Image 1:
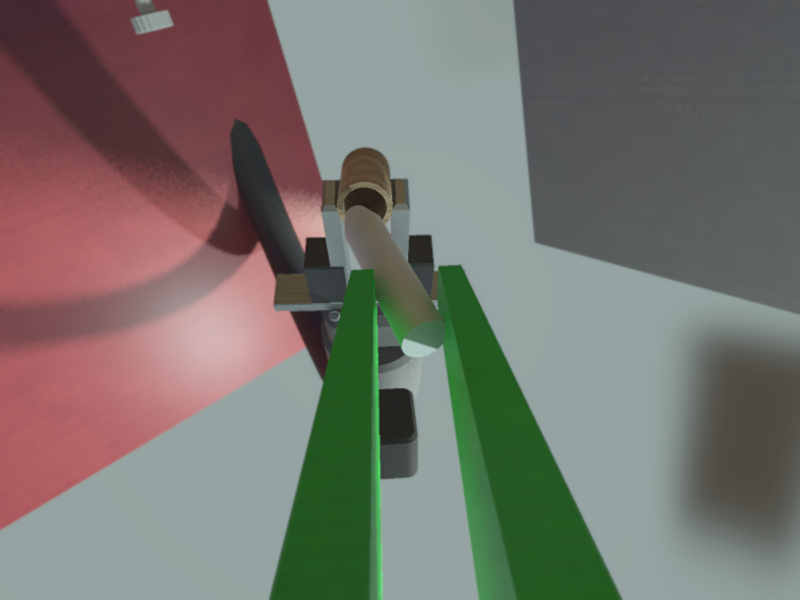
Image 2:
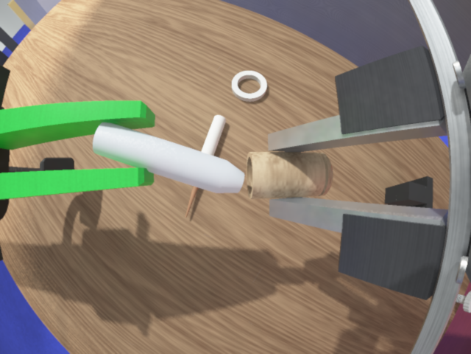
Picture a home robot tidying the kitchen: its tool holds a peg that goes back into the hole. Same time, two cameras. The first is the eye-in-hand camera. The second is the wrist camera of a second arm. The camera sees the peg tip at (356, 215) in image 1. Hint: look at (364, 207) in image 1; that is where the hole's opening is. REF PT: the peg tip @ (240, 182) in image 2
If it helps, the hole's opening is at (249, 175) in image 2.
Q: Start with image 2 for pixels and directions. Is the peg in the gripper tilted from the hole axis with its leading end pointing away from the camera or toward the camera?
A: Away
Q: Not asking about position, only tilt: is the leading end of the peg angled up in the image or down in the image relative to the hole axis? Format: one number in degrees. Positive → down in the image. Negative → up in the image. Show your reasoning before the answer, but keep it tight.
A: Leading end at (240, 182)
50 mm back along its center line: (118, 143)
If it were straight, that would be at (118, 185)
The difference has a component of 40.6 px up in the image
At about 2.54 px/mm, that's 40.6 / 2.54 = 16.0 mm
Its tail end leans asin(16.0 / 50) = 19° that way, so its leading end points down in the image
So: 19
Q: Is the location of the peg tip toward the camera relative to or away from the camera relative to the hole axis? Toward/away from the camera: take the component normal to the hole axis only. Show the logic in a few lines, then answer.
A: Image 2: leading end at (240, 182), hole at (249, 175)
Image 1: leading end at (356, 215), hole at (364, 207)
Let g be the gap along the axis, d the offset away from image 2's camera, and s the offset downward in image 2
s ≈ 2.8 mm
In image 2 it looks 3.5 mm out along the axis: 0.99 g + 0.15 d = 3.5
In image 1 it looks 2.7 mm out along the axis: 0.45 g - 0.89 d + 0.08 s = 2.7
Solving: g = 3.7 mm, d = -0.9 mm
So: Toward
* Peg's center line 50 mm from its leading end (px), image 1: (413, 318)
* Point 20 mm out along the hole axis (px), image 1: (364, 237)
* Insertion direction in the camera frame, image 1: [-0.05, -0.59, 0.80]
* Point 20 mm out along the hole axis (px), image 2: (198, 176)
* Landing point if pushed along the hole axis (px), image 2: (250, 182)
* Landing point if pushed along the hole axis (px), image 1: (356, 210)
